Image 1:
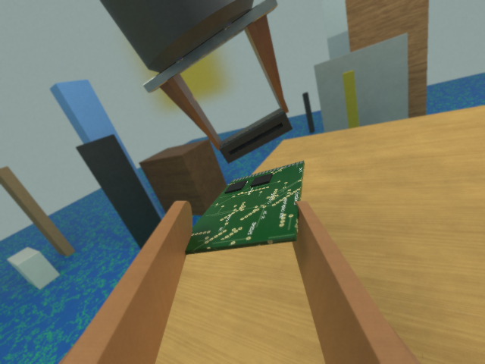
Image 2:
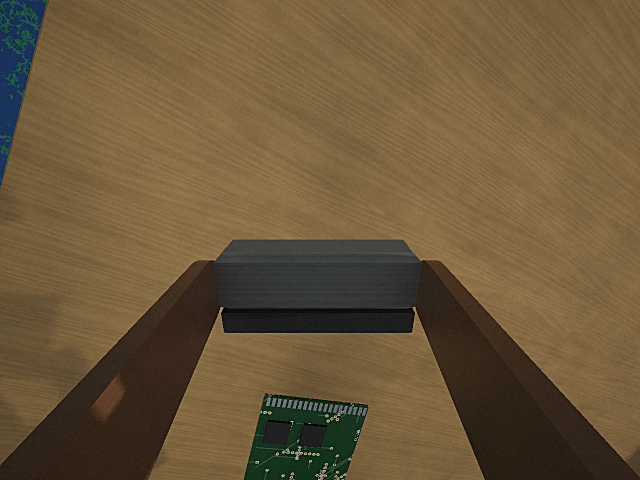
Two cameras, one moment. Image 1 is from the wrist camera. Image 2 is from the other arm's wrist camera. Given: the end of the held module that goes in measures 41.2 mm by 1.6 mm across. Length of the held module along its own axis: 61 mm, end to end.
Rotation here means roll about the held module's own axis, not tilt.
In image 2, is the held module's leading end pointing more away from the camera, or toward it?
Toward

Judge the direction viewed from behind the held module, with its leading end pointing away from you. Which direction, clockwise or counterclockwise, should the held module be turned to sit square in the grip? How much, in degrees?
Clockwise, 22.3°

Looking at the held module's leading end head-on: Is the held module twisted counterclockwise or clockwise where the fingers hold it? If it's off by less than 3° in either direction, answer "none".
Clockwise

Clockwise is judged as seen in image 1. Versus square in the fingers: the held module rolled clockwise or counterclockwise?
Counterclockwise
